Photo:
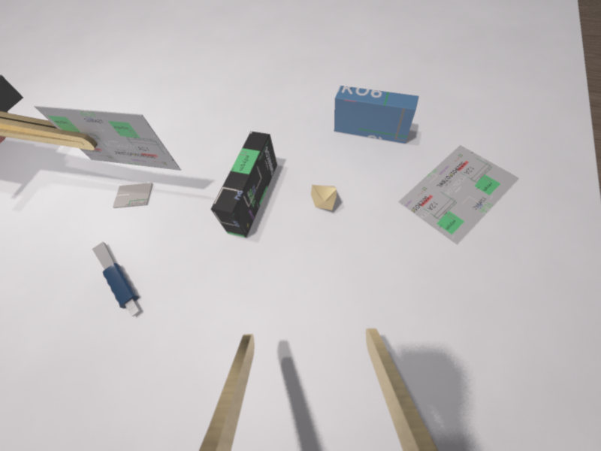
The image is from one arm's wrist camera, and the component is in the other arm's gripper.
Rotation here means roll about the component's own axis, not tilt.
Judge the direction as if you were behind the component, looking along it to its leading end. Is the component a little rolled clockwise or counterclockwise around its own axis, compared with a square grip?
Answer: Clockwise
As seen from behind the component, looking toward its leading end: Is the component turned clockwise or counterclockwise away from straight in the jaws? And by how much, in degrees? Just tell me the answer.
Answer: 2.5 degrees clockwise
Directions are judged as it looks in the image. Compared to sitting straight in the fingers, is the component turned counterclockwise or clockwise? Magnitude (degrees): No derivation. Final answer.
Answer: 2.5 degrees counterclockwise
